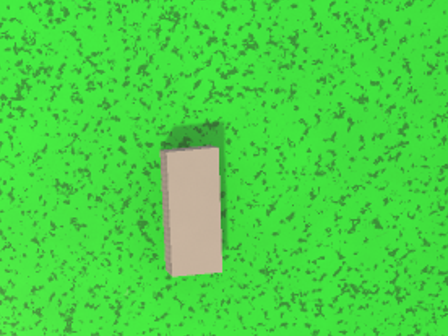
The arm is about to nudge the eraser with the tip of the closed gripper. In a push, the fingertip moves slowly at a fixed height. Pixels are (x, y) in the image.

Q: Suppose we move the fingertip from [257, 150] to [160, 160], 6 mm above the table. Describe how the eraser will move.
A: It slides, and turns counterclockwise by about 45° (seen from above).
